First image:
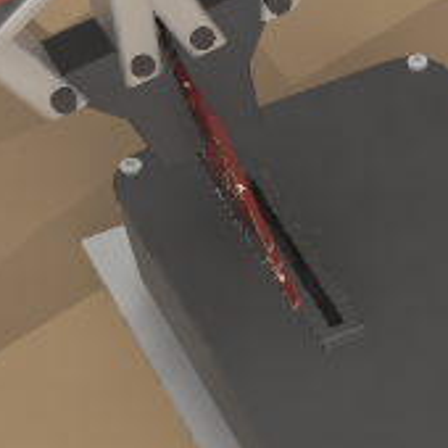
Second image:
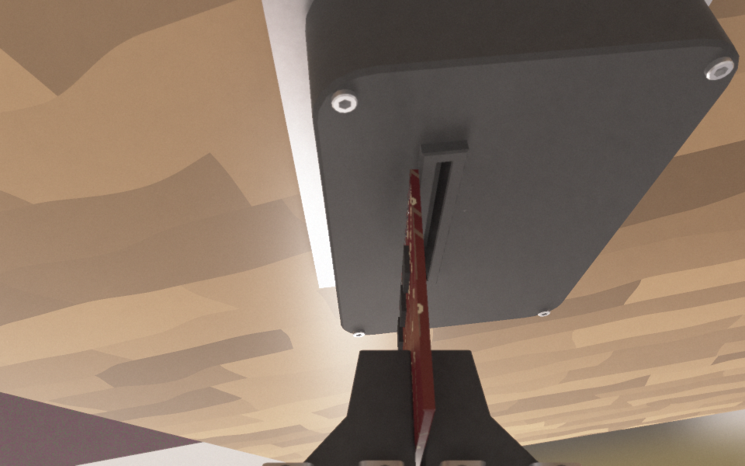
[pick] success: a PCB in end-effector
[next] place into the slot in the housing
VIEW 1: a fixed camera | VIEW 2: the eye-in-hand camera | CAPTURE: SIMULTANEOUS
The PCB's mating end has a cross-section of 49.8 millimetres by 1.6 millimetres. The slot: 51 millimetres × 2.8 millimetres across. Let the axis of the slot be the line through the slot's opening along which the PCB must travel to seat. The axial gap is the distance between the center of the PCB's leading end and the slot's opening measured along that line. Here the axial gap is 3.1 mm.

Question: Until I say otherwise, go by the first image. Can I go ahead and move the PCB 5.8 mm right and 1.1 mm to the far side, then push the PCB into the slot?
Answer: Not yet. Tilt the PCB's tail end 8° right and 5° to the near side, pivoting on its leading end. Then make that move, and slide it straight in.
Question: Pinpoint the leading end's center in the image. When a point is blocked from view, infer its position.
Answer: x=255, y=245
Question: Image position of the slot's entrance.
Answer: x=287, y=247
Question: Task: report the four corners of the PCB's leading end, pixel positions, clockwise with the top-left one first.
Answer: x=211, y=187, x=219, y=183, x=301, y=306, x=293, y=310
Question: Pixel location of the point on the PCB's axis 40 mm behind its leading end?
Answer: x=178, y=76
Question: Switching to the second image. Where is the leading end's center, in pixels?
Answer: x=407, y=247
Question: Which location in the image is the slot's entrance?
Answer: x=431, y=232
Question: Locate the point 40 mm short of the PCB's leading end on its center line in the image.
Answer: x=416, y=432
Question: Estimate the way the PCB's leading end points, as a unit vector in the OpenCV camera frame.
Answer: [0.00, -0.80, 0.60]
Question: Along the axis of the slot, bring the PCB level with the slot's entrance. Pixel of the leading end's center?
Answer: x=405, y=235
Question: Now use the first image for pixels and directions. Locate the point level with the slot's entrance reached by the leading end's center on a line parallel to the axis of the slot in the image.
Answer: x=258, y=257
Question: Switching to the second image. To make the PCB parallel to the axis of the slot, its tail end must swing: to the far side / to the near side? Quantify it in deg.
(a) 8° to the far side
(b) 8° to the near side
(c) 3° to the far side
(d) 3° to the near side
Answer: a
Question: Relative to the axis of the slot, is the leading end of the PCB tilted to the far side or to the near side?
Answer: Far side
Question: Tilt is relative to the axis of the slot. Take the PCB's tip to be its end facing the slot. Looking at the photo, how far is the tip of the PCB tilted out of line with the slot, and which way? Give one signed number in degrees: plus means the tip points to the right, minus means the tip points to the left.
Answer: 5°
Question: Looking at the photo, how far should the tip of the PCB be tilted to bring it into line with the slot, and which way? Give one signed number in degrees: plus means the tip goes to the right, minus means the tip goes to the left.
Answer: -5°
